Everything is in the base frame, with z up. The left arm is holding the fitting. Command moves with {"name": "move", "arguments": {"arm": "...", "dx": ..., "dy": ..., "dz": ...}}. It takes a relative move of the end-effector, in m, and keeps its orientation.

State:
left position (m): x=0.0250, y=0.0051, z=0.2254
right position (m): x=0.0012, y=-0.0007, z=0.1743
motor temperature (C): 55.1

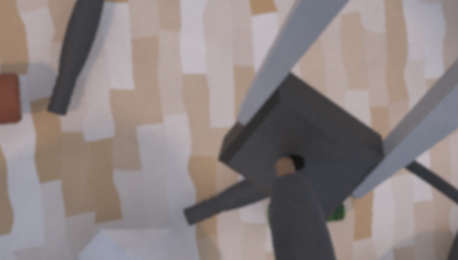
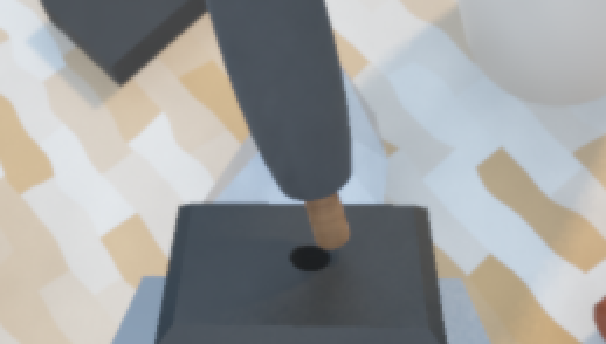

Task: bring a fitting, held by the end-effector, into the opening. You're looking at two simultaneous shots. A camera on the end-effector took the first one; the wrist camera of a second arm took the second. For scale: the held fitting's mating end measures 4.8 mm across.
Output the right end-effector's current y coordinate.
-0.0007
